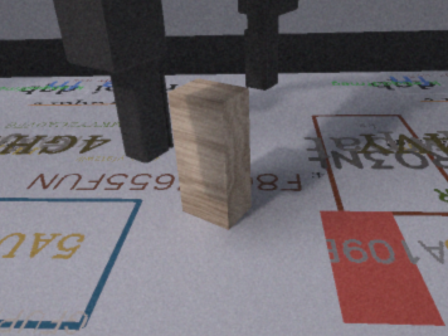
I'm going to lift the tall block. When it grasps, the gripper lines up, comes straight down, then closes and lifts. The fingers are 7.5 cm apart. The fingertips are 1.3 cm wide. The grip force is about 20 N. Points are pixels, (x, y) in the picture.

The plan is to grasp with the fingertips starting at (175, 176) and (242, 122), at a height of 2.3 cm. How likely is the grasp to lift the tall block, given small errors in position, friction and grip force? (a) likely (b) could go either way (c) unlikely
c
